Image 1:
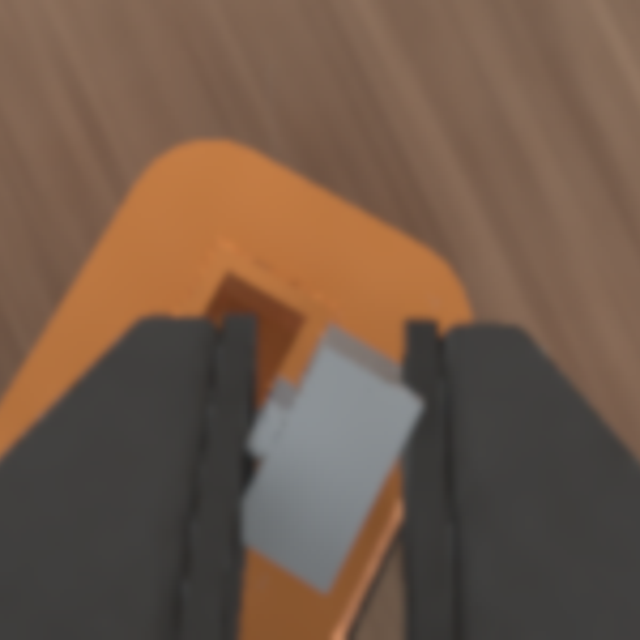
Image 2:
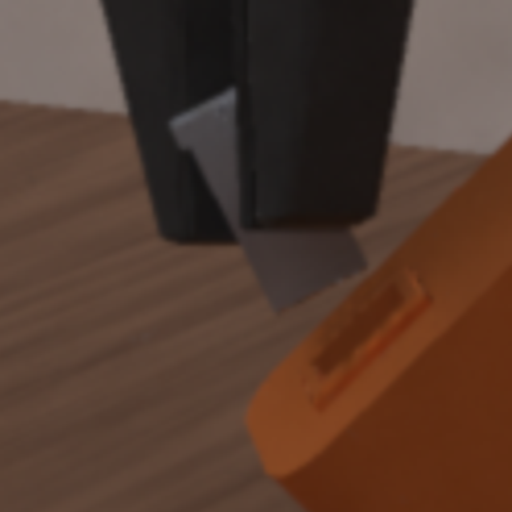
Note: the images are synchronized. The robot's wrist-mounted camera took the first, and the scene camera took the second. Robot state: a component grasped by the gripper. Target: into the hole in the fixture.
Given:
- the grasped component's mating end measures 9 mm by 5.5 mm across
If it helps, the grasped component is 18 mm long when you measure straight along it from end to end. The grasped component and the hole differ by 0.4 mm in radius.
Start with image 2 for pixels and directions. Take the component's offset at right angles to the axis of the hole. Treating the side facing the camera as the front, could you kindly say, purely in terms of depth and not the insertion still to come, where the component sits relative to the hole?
Behind it
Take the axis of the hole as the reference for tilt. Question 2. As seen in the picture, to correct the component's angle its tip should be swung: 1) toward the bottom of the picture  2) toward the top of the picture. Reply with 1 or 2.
2
